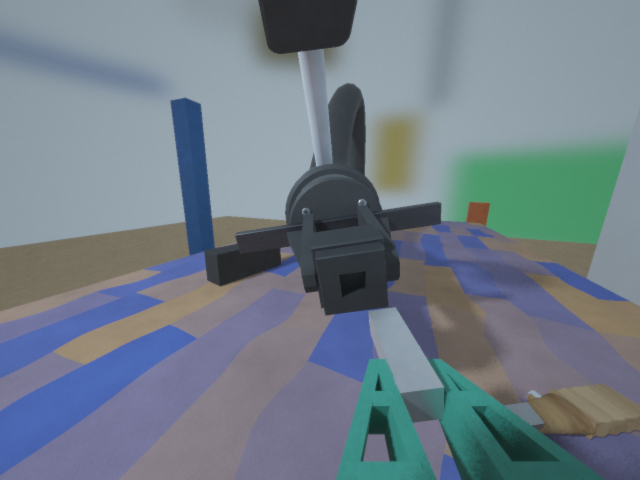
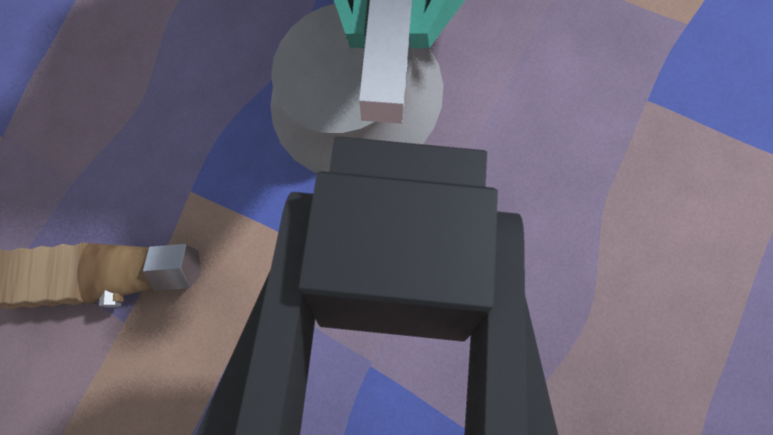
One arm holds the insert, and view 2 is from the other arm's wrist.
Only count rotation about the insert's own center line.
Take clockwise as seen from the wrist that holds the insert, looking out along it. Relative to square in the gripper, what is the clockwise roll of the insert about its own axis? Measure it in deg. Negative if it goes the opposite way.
-9
